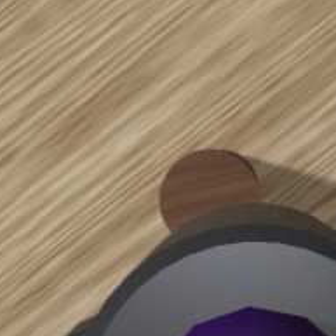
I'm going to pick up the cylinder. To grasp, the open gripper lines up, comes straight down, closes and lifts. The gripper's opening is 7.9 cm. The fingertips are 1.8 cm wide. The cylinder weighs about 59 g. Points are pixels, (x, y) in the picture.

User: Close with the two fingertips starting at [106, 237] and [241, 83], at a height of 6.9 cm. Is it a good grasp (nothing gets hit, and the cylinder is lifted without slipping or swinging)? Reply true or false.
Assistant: false
